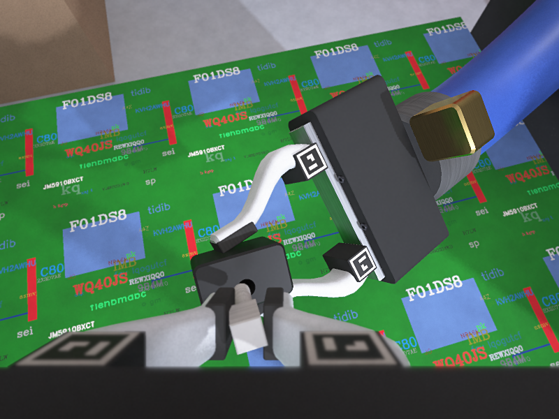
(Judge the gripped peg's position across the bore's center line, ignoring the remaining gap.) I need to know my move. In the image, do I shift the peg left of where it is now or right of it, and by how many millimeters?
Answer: Right of it, 4.7 mm

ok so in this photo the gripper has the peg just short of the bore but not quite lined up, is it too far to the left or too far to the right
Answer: too far to the left

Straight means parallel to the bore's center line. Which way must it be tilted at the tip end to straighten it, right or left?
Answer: left

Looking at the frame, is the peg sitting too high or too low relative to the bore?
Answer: Too high

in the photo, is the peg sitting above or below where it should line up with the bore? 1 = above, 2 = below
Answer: 1

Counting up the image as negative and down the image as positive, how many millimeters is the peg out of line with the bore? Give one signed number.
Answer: -1.7 mm
